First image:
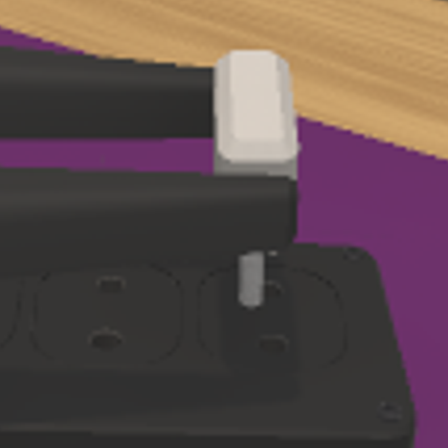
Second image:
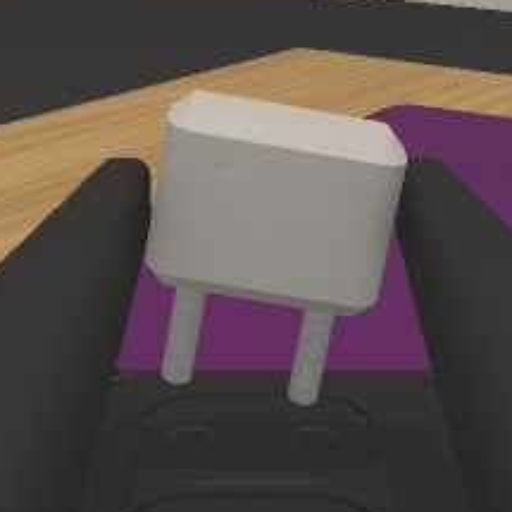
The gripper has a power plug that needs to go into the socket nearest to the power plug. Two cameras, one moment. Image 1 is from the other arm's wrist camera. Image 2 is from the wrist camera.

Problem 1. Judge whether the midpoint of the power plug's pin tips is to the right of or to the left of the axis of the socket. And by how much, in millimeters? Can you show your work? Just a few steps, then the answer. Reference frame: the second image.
Tip at [238, 389], socket at [253, 435]
Gap along the axis ≈ 9.9 mm
Pushed straight in, it lands at [239, 450]
Its miss has a component of 14.6 px to the left
Scale that way ≈ 6.56 px/mm
Offset = 14.6 / 6.56 = 2.2 mm
Answer: Left, 2.2 mm
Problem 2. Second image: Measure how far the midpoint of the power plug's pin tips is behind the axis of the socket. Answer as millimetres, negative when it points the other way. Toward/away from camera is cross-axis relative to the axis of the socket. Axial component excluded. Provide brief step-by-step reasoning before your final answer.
The second image: tip at [238, 389], socket at [253, 435]
The first image: tip at [248, 267], socket at [270, 315]
Let g be the gap along the axis, d the offset away from the second image's camera, and s the offset to the right in the second image
s ≈ -2.2 mm
In the second image it looks 6.7 mm out along the axis: 0.89 g + 0.45 d = 6.7
In the first image it looks -5.1 mm across the axis (right is positive): 0.99 d + 0.13 s = -5.1
Solving: g = 10.0 mm, d = -4.9 mm
Answer: -4.9
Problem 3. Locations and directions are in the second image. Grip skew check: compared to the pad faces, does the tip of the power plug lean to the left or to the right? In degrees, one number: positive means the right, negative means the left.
-10
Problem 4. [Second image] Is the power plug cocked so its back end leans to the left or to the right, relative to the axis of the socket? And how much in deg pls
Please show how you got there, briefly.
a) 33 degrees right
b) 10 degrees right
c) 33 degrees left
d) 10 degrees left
Tip at [238, 389]
30 mm back along its center line: [274, 201]
If it were straight, that would be at [237, 195]
The difference has a component of 37.3 px to the right
At about 7.01 px/mm, that's 37.3 / 7.01 = 5.3 mm
Its back end leans asin(5.3 / 30) = 10° that way, so its tip points to the left
Answer: b
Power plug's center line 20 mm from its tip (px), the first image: [251, 190]
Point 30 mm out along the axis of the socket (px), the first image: [281, 185]
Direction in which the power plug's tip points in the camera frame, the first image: [-0.02, 0.84, 0.55]
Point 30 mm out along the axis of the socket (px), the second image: [252, 250]
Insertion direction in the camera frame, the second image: [0.00, 0.97, 0.25]
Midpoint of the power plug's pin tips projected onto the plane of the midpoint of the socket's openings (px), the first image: [245, 308]
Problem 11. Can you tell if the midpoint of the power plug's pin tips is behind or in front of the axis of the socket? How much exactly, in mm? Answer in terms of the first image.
Behind, 1.6 mm
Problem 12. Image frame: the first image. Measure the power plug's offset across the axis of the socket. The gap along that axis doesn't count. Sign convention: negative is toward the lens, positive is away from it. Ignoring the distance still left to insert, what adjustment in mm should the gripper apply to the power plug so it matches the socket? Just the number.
-1.6
